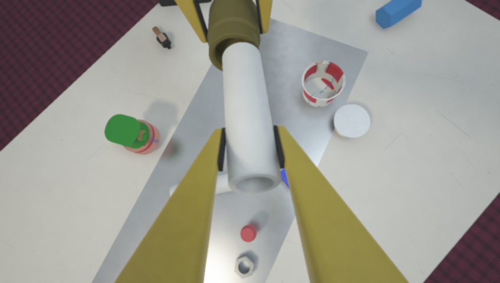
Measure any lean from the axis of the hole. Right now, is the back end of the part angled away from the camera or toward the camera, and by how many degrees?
Toward the camera, 3 degrees

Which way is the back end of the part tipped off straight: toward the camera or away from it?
The back end is tipped toward the camera.

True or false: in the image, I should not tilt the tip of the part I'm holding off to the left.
True

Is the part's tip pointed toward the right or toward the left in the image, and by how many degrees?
Toward the left, 3°

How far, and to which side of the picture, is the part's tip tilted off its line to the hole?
3° to the left

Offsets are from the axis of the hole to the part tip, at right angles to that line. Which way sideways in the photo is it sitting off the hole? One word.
right

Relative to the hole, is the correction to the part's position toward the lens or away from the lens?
Away from the lens

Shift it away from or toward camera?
Away

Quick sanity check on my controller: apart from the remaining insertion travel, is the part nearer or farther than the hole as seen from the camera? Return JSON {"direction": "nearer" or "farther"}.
{"direction": "nearer"}
